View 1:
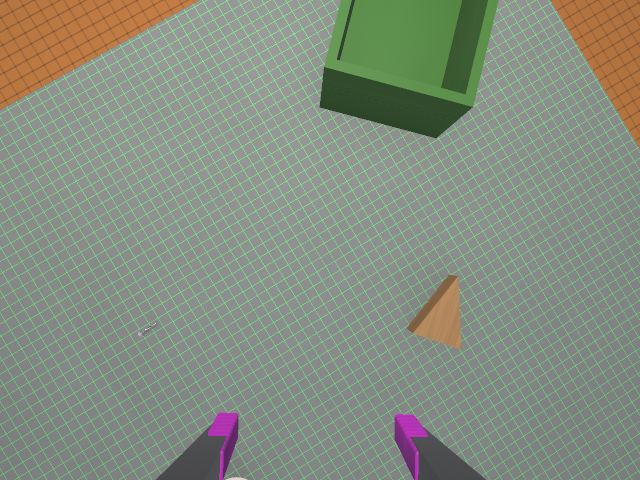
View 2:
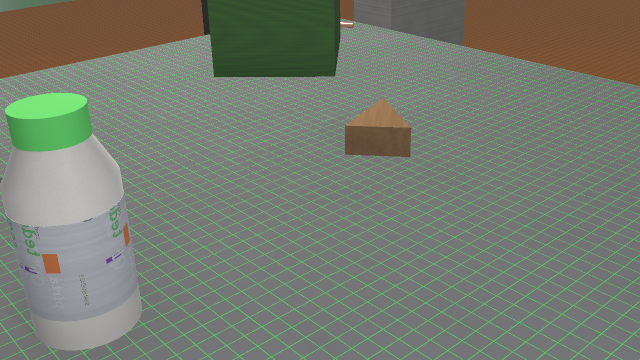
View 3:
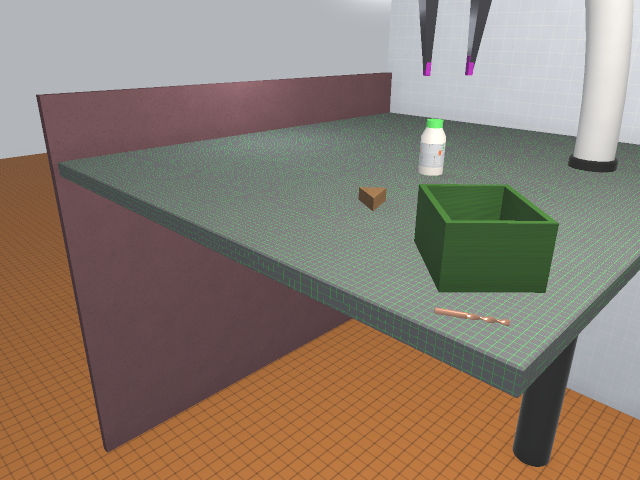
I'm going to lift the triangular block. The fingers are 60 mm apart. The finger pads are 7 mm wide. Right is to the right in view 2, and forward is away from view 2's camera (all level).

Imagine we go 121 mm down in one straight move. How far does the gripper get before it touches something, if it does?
All the way
